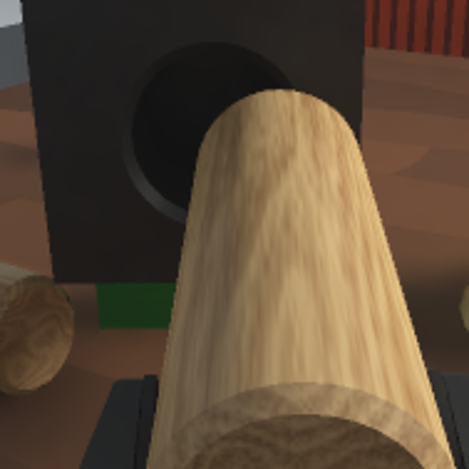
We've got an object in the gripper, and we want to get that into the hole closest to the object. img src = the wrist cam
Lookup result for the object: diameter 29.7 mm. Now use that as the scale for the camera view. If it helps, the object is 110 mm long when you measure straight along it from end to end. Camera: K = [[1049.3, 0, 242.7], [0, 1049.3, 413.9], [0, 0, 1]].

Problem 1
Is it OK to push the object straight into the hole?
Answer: Not yet. Shift the object 11.8 mm left and 4.7 mm toward the camera. Then slide it straight in.
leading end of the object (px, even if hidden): (278, 170)
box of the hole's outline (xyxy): [131, 54, 296, 218]
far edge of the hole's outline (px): (215, 218)
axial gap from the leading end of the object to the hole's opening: 4.1 mm
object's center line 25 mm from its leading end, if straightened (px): (283, 217)
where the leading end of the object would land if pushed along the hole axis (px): (278, 164)
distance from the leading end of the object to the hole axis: 12.7 mm
